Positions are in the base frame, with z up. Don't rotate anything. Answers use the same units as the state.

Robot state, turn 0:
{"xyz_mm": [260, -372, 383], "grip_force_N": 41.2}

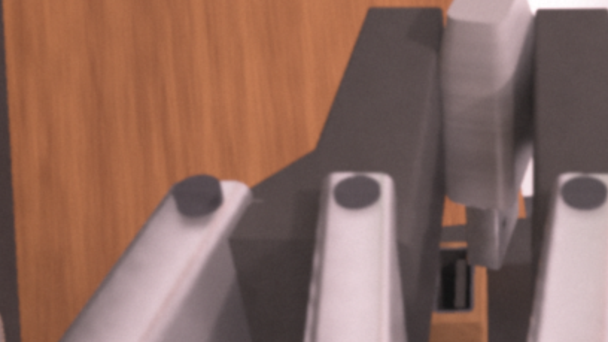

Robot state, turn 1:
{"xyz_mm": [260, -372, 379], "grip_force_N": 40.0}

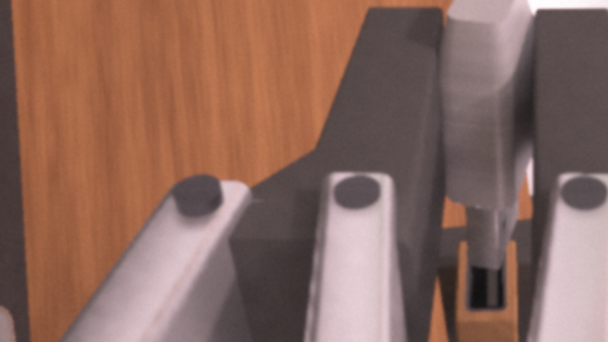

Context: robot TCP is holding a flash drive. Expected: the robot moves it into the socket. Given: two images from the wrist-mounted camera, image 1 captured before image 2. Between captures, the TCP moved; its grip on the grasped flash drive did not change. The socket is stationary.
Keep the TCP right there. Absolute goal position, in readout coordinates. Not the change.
[260, -372, 379]
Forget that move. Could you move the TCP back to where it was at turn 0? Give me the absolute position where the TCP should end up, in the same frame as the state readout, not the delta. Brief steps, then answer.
Now at [260, -372, 379]
Move by [0, 0, 4]
x: 260 + 0 = 260
y: -372 + 0 = -372
z: 379 + 4 = 383
=> [260, -372, 383]
